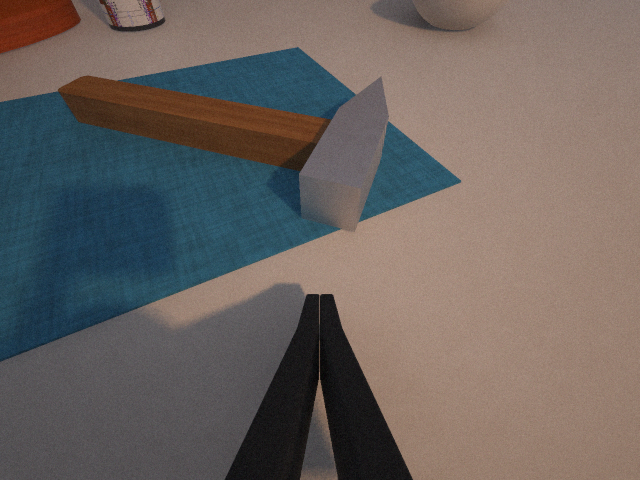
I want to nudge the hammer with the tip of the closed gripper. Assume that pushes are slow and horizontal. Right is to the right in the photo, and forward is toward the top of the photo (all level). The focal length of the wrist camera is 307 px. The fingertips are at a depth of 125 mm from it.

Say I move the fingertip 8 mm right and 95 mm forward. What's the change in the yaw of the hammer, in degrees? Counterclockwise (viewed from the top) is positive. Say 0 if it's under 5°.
0

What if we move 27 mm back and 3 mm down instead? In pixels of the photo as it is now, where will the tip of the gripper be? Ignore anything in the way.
(319, 390)

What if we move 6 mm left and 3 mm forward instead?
(304, 311)

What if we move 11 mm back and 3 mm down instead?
(319, 345)

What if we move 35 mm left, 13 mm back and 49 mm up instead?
(181, 278)

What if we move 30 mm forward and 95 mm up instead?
(320, 12)
